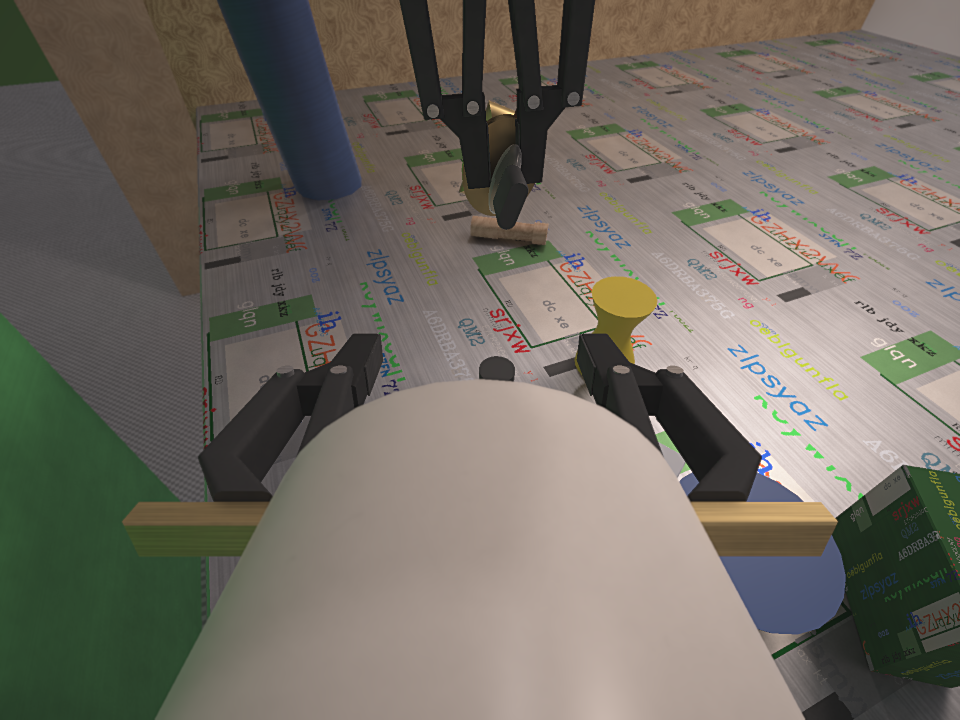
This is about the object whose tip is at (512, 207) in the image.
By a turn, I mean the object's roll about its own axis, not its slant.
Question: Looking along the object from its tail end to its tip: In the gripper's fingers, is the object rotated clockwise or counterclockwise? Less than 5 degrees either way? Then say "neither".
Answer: counterclockwise
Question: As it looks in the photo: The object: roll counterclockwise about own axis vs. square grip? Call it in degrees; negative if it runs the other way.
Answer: -24
